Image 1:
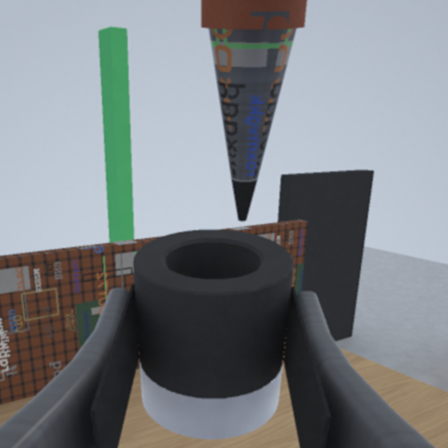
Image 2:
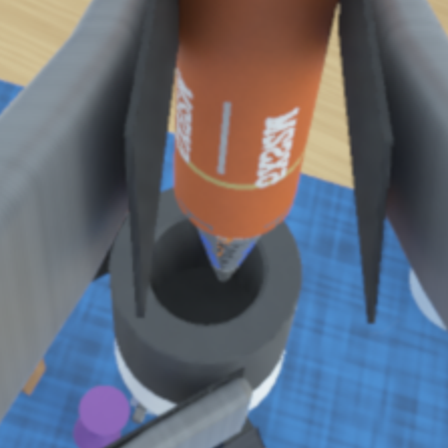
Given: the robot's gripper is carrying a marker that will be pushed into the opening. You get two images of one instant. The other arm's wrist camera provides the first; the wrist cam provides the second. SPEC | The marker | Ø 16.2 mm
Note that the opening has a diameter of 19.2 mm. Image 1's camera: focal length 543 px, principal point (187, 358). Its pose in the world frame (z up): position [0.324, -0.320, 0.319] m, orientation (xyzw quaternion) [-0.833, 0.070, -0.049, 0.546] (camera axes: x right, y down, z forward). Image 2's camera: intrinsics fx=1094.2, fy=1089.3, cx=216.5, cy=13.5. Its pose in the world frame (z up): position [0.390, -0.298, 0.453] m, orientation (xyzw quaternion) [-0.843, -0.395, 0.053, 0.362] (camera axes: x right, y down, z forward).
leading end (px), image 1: (242, 219)
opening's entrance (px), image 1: (213, 257)
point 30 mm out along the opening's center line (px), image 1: (216, 90)
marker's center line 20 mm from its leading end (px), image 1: (248, 104)
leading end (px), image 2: (223, 276)
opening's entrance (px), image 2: (206, 267)
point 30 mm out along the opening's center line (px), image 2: (213, 181)
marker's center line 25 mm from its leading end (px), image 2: (232, 203)
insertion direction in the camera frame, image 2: [-0.04, 0.59, 0.80]
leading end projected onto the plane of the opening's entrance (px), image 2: (221, 295)
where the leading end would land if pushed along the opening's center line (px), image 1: (240, 258)
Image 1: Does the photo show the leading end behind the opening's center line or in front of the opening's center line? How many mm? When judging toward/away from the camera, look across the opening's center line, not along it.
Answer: 0 mm
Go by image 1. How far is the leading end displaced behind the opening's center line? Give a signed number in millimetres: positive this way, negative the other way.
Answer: 0
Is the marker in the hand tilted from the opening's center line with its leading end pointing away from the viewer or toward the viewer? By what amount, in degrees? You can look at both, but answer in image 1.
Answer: 0°
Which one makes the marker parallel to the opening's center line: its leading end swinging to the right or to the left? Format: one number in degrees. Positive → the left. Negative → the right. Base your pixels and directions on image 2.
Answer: 0
